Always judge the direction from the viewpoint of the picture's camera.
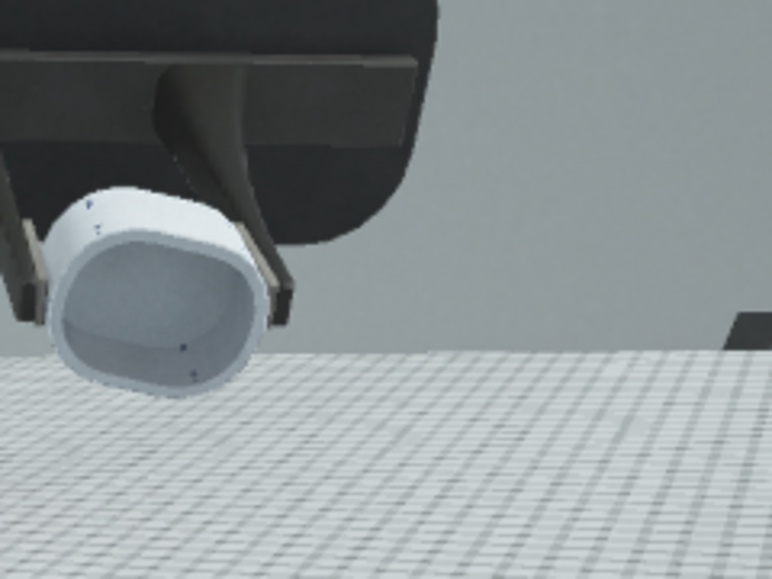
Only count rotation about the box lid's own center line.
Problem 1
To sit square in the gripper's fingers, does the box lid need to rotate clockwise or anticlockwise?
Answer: Anticlockwise
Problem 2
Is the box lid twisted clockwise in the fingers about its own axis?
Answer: Yes
